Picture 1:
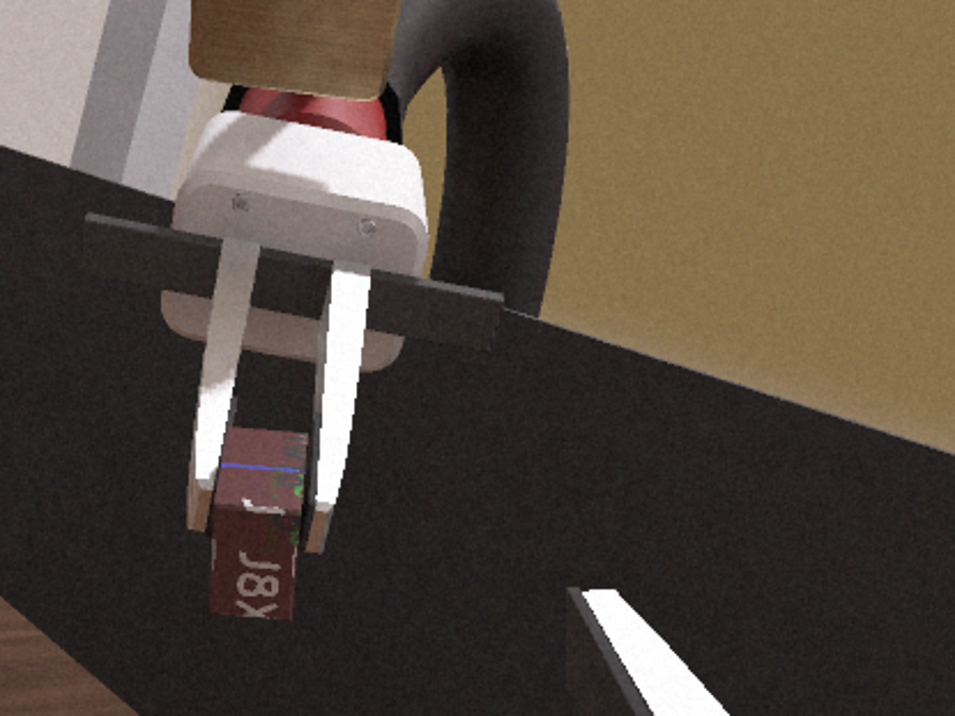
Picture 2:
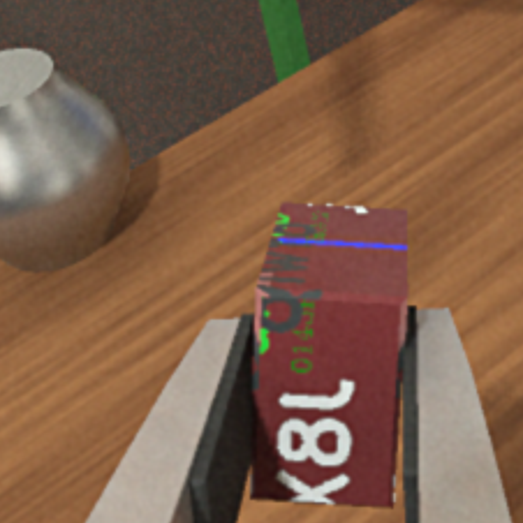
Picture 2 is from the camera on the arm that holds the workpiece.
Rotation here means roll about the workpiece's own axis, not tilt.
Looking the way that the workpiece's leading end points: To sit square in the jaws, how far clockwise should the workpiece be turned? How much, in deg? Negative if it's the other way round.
-6.8
